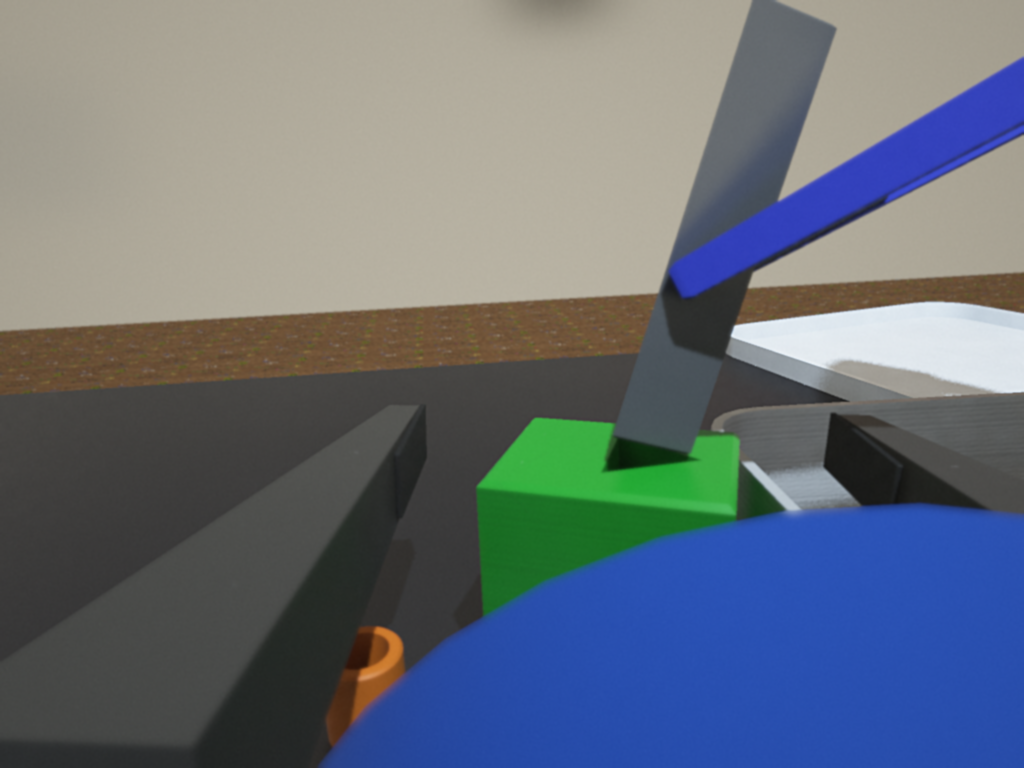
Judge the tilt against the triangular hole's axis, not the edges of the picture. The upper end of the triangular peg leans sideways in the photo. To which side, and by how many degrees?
Right, 17°
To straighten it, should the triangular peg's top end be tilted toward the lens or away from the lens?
Toward the lens, 10 degrees.
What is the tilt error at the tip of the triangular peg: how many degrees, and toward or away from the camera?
10° toward the camera
